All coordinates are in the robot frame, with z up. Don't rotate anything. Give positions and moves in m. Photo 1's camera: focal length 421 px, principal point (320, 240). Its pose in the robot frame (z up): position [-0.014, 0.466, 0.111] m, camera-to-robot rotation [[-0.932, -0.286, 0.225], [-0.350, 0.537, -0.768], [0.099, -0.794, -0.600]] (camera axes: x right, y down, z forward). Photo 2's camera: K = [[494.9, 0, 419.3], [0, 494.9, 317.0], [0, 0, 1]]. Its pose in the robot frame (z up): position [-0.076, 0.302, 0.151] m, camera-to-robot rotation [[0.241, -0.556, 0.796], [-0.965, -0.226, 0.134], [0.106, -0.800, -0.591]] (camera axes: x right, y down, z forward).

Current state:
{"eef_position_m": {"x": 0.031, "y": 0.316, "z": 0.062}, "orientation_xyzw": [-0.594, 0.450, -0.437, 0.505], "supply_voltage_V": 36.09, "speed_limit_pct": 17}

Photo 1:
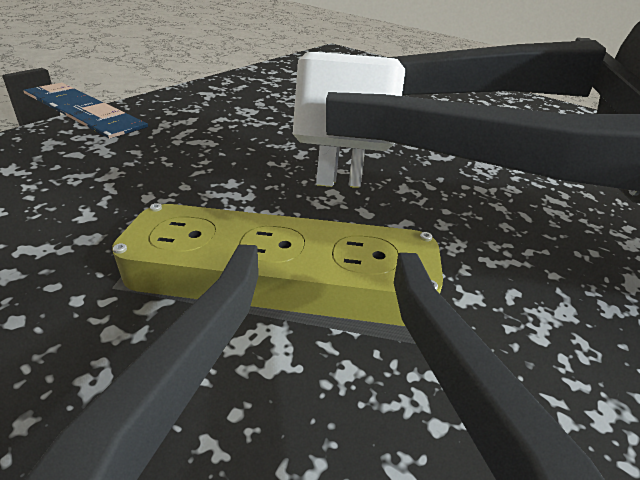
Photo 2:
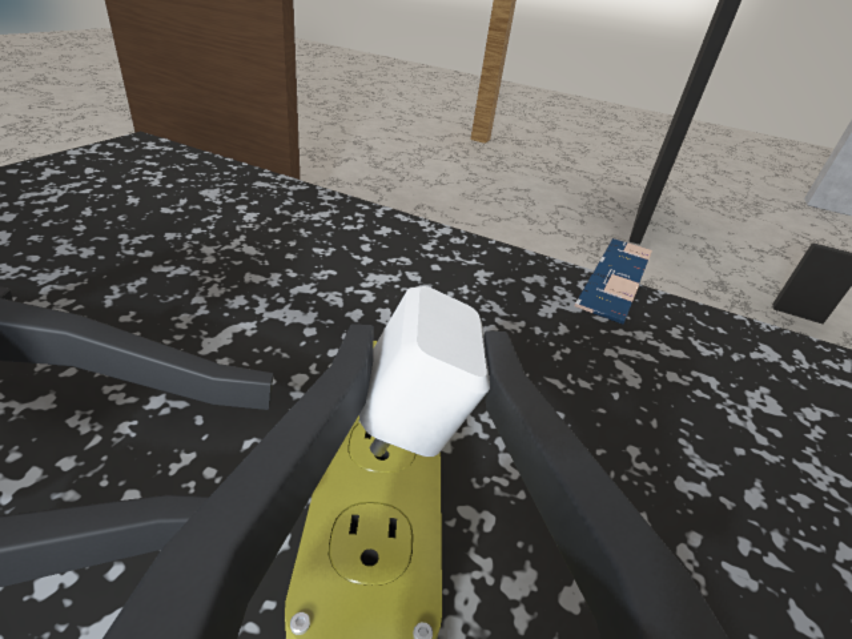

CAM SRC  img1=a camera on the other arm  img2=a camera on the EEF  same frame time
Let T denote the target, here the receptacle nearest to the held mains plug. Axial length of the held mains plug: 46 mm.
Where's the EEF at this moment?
{"x": 0.031, "y": 0.316, "z": 0.062}
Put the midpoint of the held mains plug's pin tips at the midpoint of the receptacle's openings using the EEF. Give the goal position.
{"x": 0.016, "y": 0.312, "z": 0.030}
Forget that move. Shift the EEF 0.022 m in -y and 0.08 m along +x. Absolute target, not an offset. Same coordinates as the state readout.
{"x": 0.111, "y": 0.294, "z": 0.062}
